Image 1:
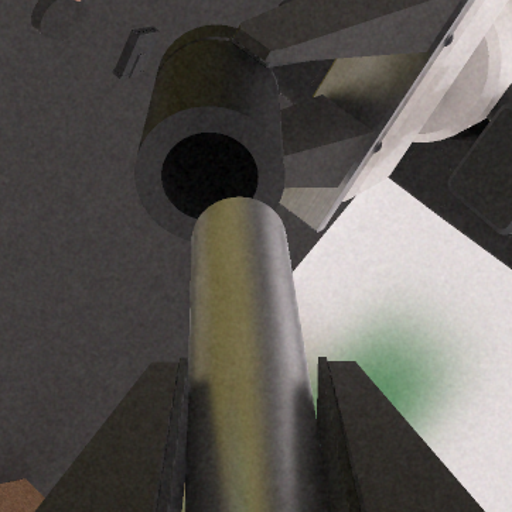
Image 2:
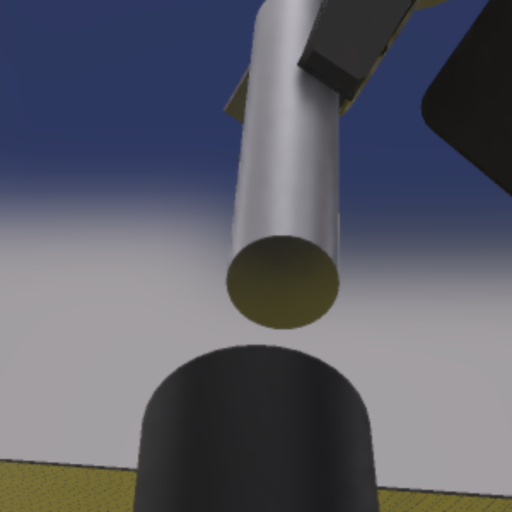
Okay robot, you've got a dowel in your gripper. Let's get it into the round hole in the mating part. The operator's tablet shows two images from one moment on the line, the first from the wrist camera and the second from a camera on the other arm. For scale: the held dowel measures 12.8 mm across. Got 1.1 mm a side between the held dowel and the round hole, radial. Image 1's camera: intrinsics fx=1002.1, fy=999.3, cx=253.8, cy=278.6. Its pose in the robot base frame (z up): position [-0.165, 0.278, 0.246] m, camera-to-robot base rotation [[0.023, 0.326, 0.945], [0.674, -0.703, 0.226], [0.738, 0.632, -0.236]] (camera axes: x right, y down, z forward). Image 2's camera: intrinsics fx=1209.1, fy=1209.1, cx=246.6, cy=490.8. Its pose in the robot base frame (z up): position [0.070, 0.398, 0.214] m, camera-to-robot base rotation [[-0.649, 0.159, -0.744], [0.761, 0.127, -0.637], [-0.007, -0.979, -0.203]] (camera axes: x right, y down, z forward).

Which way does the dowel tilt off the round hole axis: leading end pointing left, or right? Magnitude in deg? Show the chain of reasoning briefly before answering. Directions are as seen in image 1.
Leading end at (239, 240)
50 mm back along its center line: (255, 480)
If it were straight, that would be at (234, 494)
The difference has a component of 20.1 px right
At about 10.89 px/mm, that's 20.1 / 10.89 = 1.8 mm
Its tail end leans asin(1.8 / 50) = 2° that way, so its leading end points left
Answer: left, 2 degrees
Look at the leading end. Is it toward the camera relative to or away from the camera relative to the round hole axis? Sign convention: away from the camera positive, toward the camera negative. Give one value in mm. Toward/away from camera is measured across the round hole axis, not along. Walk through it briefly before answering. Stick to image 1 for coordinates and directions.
Image 1: leading end at (239, 240), round hole at (209, 177)
Image 2: leading end at (282, 283), round hole at (255, 437)
Let g be the gap along the axis, d the offset away from image 1's camera, and s the offset to the right in image 1
s ≈ 4.7 mm
In image 1 it looks 8.1 mm out along the axis: 0.42 g + 0.91 d - 0.03 s = 8.1
In image 2 it looks 17.3 mm out along the axis: 0.65 g + 0.34 d + 0.68 s = 17.3
Solving: g = 22.4 mm, d = -1.3 mm
Answer: -1.3
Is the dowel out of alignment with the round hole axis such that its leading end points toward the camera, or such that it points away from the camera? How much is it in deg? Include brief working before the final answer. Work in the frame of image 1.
Leading end at (239, 240)
50 mm back along its center line: (255, 480)
If it were straight, that would be at (234, 494)
The difference has a component of 14.1 px toward the camera
At about 8.26 px/mm, that's 14.1 / 8.26 = 1.7 mm
Its tail end leans asin(1.7 / 50) = 2° that way, so its leading end points away from the camera
Answer: away, 2 degrees
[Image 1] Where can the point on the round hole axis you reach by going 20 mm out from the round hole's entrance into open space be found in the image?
(205, 237)
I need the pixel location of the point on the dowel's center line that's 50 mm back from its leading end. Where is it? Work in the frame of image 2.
(293, 81)
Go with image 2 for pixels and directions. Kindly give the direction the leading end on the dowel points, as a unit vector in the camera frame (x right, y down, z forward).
[-0.05, 0.70, -0.71]
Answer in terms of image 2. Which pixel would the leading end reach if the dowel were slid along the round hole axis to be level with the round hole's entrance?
(286, 409)
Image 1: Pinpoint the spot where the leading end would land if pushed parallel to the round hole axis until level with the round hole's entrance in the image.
(240, 172)
